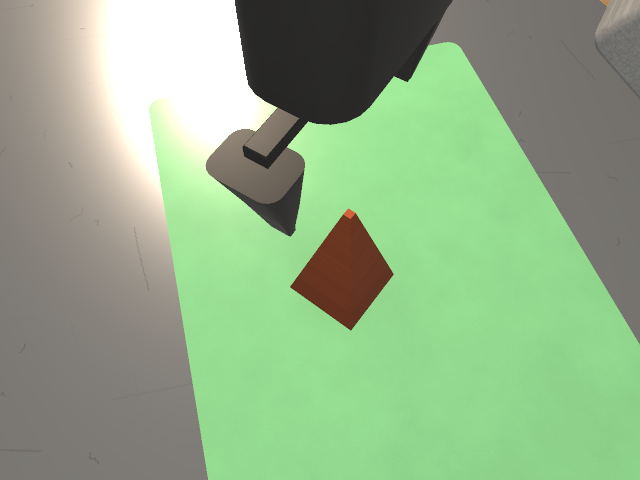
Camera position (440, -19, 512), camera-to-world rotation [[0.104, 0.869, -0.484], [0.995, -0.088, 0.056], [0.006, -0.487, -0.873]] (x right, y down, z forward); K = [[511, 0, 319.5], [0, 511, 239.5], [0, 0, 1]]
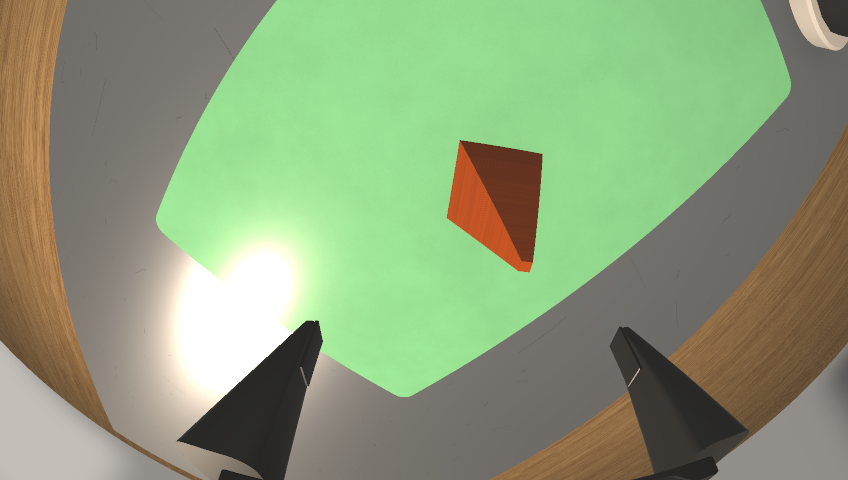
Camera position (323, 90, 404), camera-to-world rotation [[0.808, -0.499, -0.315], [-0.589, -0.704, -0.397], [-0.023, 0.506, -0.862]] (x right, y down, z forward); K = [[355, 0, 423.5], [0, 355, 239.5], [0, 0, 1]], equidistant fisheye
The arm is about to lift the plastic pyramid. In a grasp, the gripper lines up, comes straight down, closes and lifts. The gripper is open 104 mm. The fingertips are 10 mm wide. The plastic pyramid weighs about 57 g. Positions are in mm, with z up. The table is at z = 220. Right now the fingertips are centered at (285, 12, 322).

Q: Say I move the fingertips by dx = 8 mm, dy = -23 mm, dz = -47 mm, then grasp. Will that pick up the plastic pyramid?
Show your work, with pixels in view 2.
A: Open fingertips: (393, 281) and (604, 287)
Their height above the table: 55 mm
Way in: clear.
Between the pads: nothing. They close 13 mm to the side of it.
Answer: No
